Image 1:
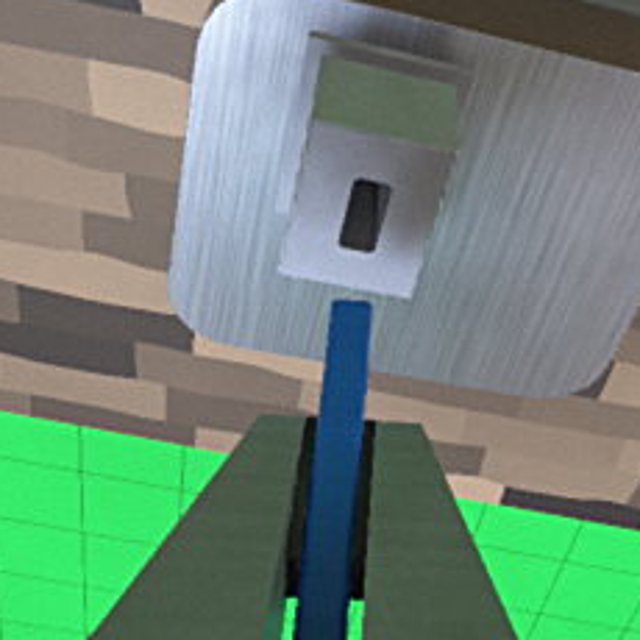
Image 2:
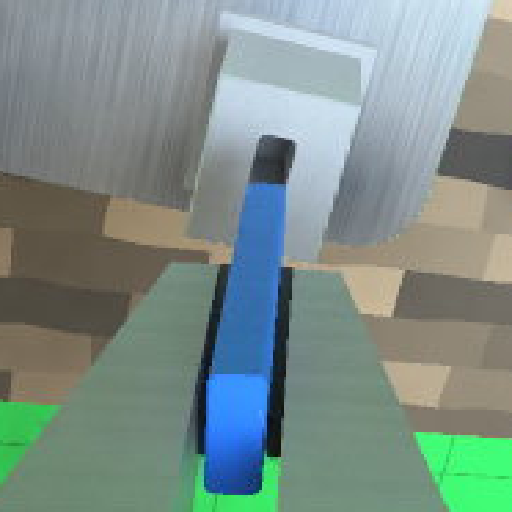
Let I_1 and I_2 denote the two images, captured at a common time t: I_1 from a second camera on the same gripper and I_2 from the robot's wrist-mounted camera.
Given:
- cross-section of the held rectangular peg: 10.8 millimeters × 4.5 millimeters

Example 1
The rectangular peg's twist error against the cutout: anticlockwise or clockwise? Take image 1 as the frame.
The twist error is anticlockwise.
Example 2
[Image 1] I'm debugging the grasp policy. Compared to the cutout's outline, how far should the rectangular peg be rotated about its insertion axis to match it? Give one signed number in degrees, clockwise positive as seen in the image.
10°
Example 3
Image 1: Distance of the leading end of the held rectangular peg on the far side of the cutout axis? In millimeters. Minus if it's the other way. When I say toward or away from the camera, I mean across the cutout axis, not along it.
2.9
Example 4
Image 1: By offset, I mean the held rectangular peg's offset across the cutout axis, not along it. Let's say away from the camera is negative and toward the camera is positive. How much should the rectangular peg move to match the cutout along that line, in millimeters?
+2.9 mm
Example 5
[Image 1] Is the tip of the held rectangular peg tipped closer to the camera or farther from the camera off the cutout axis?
closer
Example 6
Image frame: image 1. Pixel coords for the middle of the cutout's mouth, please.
(364, 216)
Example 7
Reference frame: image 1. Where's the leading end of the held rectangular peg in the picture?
(351, 330)
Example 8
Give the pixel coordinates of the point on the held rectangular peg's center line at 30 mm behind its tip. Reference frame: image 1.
(327, 575)
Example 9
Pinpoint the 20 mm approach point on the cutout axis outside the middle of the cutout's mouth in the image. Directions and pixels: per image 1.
(356, 324)
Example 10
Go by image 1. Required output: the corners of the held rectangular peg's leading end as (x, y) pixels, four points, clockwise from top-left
(331, 297), (372, 299), (369, 360), (330, 358)
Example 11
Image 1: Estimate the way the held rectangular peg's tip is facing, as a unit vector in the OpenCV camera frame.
[-0.01, -0.73, 0.69]
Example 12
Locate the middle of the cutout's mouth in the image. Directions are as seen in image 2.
(269, 174)
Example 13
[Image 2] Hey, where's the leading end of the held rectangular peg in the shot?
(264, 227)
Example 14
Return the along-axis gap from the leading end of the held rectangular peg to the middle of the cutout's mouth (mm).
17.9 mm
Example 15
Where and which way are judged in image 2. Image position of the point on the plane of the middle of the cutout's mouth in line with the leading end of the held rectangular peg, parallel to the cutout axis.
(275, 155)
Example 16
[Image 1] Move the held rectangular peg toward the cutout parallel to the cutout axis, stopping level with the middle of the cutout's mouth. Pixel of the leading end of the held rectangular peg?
(359, 234)
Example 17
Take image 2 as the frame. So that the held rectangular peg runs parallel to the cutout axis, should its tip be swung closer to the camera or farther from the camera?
closer
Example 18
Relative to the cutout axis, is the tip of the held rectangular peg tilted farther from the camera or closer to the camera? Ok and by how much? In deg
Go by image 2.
farther, 7°
